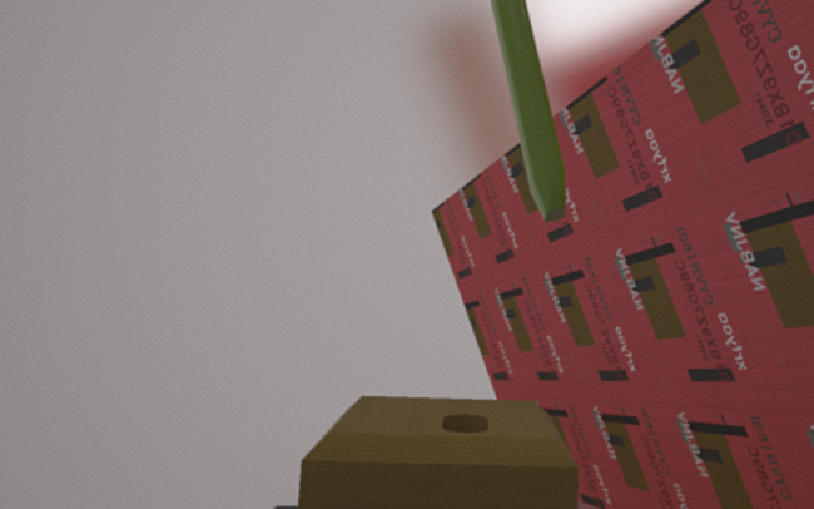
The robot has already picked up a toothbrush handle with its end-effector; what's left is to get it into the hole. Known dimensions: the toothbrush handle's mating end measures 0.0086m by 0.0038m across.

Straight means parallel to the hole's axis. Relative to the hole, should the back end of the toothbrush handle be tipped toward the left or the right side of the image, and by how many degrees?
Toward the right side, 13 degrees

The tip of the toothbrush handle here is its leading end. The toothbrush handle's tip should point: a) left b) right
a

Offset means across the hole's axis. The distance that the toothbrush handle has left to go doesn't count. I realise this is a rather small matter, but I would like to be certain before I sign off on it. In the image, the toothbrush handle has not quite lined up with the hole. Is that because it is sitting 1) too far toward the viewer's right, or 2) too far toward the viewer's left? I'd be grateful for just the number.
1

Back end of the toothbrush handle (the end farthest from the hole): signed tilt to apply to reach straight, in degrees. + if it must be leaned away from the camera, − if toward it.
-11°

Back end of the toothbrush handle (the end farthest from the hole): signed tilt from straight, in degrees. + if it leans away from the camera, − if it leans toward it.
11°

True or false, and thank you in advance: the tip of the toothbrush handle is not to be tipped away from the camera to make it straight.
False

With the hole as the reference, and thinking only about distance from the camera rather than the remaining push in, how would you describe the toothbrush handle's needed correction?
Further from the camera

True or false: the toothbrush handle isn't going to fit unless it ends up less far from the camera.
False

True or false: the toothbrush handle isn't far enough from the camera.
True
